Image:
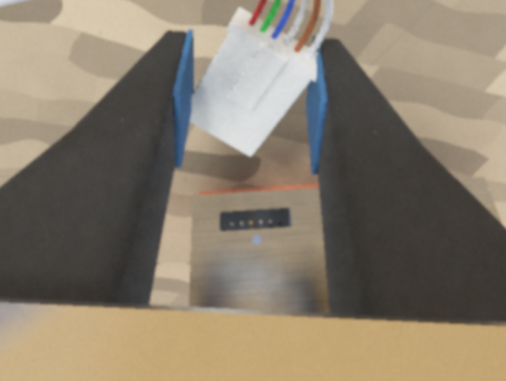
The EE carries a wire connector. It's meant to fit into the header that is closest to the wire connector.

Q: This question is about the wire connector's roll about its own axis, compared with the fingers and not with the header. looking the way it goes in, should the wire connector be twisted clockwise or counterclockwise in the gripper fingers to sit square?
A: counterclockwise

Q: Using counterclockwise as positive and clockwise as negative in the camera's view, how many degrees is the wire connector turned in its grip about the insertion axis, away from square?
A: -16°

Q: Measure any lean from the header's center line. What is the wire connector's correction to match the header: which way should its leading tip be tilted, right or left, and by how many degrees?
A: Right, 27 degrees

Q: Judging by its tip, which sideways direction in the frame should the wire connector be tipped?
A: Right

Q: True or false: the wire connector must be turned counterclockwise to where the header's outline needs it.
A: True

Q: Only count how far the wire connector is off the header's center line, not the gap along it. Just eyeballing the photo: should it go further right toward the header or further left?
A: It should go further right.

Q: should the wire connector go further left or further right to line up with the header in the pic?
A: further right

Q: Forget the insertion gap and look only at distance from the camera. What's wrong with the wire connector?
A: Too far from the camera.
